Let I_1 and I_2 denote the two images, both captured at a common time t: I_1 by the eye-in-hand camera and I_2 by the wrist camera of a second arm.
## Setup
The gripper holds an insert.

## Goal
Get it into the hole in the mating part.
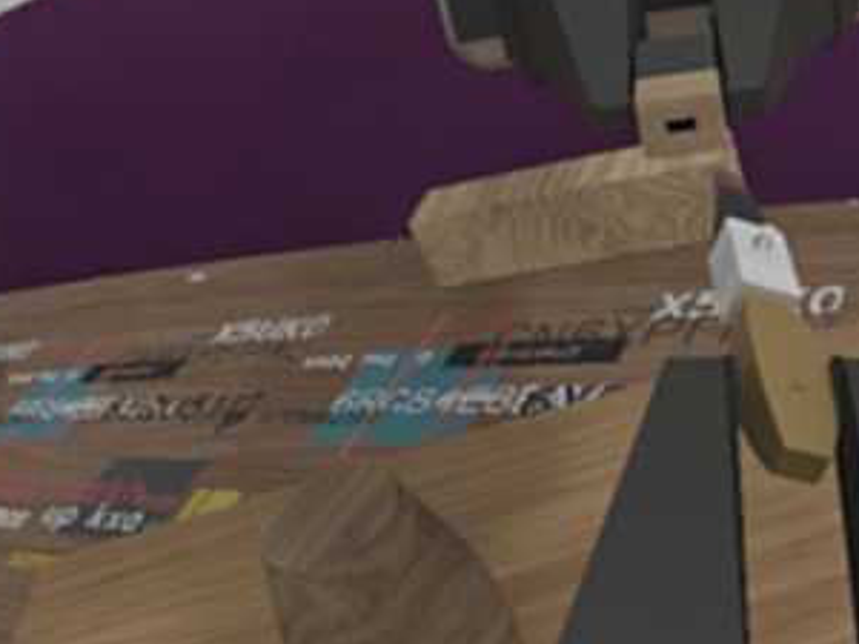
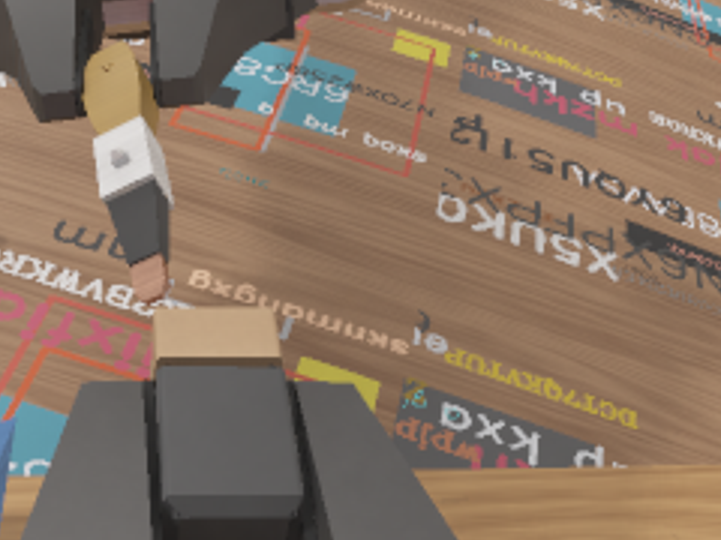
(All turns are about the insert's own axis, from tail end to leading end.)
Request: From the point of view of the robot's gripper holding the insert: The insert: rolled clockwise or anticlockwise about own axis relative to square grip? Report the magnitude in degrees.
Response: clockwise, 20°
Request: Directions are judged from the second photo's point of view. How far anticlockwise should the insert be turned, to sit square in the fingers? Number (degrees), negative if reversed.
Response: -20
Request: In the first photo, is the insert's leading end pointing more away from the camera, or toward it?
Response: away
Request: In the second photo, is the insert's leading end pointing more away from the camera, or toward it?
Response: toward
